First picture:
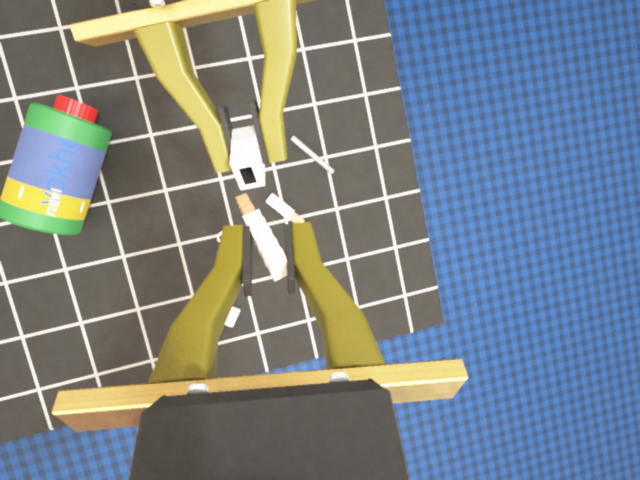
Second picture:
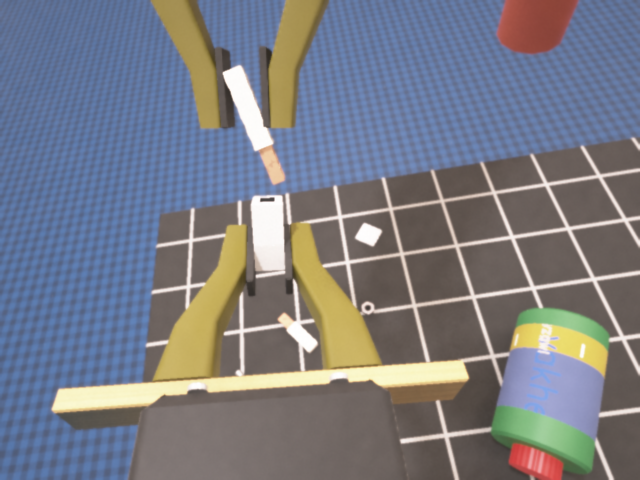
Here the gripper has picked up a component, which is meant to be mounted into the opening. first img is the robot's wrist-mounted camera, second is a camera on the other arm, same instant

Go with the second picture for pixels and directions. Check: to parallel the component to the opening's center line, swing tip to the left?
Yes
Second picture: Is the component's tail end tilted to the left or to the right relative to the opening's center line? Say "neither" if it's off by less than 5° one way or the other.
Left
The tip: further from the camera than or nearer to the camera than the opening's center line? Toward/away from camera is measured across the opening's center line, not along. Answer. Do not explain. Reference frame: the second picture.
Further
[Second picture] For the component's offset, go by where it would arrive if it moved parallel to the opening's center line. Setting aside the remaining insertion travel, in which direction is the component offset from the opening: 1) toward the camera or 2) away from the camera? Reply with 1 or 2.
2
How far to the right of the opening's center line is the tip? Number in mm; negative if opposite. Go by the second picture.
5
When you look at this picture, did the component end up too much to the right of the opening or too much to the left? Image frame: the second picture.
right
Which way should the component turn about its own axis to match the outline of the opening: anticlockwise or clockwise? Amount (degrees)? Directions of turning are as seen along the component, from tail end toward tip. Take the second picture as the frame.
Anticlockwise, 2°
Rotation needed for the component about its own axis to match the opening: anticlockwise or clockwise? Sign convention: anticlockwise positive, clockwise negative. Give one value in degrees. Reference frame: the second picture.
2
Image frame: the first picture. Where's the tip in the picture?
(243, 202)
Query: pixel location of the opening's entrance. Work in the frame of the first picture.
(248, 175)
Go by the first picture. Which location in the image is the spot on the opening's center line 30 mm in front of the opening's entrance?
(246, 232)
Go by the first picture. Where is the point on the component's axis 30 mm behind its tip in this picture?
(269, 250)
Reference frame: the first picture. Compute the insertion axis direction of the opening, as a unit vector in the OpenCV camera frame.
[-0.10, -0.75, 0.65]
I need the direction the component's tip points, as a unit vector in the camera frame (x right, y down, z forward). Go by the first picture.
[-0.44, -0.64, 0.64]
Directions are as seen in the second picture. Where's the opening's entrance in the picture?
(267, 199)
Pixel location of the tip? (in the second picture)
(279, 180)
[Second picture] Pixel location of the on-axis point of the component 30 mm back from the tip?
(245, 99)
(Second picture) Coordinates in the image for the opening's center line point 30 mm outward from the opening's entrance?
(262, 108)
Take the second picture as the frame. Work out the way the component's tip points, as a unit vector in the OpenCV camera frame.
[0.35, 0.88, 0.32]
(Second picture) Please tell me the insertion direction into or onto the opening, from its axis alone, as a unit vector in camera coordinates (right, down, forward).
[0.01, 0.96, 0.29]
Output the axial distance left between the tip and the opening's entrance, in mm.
5 mm
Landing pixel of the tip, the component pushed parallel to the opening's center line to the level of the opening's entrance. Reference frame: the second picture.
(279, 194)
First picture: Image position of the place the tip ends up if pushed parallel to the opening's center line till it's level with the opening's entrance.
(243, 193)
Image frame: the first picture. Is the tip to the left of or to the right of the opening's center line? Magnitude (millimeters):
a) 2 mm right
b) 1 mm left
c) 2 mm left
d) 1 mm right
c
